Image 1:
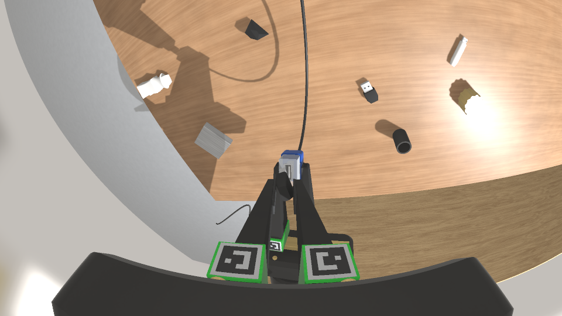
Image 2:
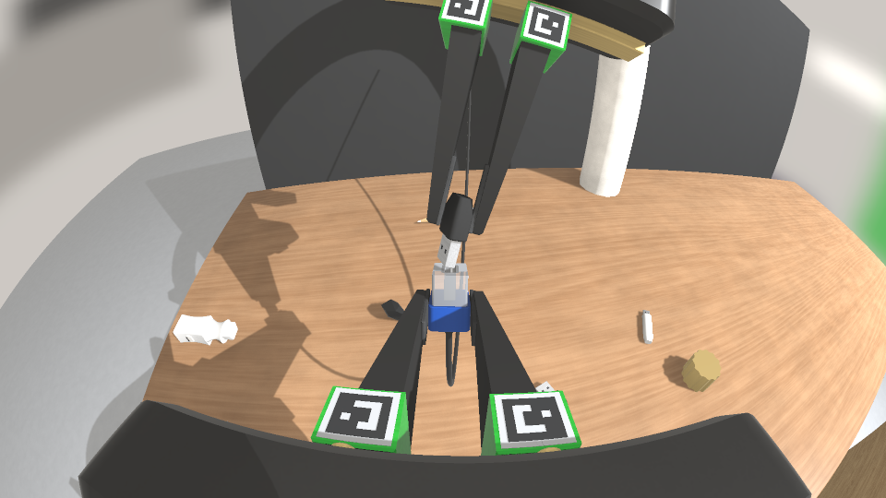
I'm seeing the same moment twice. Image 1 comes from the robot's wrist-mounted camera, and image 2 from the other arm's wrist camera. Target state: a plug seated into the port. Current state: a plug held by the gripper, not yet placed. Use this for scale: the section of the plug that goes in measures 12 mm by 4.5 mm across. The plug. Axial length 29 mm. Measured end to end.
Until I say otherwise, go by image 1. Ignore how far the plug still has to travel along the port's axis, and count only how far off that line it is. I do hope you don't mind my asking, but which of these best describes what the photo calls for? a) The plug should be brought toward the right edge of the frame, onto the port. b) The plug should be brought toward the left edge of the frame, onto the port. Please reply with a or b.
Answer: a
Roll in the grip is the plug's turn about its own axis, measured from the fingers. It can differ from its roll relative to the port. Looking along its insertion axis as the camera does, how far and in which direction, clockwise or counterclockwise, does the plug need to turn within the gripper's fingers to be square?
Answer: It needs to turn 21° clockwise in the fingers.
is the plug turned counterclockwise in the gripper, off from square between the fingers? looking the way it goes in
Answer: yes
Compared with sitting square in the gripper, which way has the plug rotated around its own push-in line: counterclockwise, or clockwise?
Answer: It has rotated counterclockwise, by 21 degrees.
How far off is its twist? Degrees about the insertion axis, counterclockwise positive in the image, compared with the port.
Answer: +19
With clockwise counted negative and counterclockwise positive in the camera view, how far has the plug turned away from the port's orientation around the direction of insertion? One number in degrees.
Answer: +19°
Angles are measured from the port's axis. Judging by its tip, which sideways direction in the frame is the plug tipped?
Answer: Left
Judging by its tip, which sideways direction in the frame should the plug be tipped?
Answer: Right
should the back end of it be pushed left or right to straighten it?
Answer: left
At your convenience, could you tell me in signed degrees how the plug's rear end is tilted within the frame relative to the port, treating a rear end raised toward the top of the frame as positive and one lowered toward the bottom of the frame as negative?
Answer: -5°
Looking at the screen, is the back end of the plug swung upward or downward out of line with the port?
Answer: downward
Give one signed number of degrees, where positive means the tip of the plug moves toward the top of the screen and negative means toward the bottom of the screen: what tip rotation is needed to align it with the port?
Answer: -5
